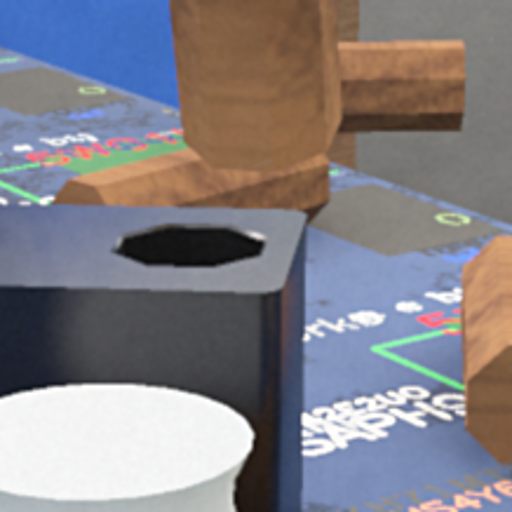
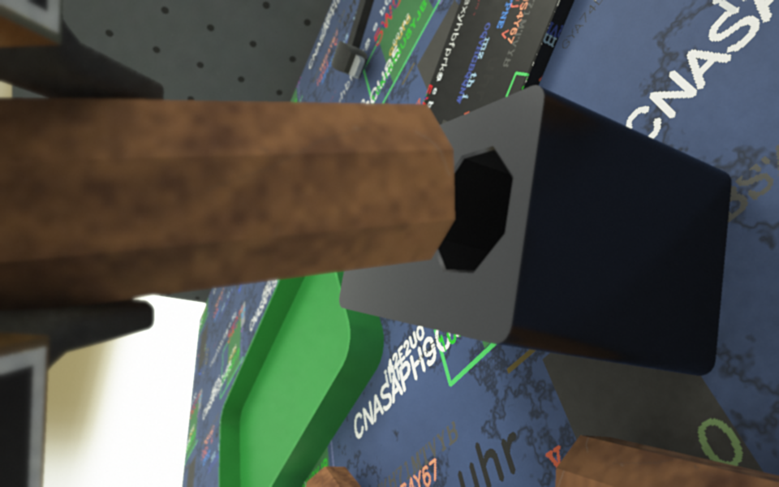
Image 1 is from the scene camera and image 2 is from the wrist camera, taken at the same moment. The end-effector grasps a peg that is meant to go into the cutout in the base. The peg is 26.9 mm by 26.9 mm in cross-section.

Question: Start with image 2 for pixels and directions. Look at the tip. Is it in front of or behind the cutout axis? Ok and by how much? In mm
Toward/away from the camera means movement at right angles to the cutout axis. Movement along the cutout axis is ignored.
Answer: 13.5 mm in front
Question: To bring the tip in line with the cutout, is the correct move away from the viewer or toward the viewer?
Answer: away
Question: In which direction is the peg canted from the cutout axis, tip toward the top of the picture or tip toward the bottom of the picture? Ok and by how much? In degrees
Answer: 18° up
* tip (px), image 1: [262, 130]
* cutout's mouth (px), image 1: [190, 244]
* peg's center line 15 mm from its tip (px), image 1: [256, 55]
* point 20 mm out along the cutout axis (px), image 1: [189, 137]
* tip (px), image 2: [414, 183]
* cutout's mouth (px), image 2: [467, 210]
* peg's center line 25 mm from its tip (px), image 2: [279, 190]
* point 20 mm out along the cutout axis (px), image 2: [390, 188]
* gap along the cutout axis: 22.0 mm
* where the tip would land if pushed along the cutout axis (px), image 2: [506, 211]
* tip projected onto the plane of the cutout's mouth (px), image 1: [261, 248]
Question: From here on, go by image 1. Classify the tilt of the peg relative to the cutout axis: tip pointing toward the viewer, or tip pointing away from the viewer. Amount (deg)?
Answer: 17° away
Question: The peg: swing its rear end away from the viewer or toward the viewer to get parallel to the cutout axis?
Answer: away
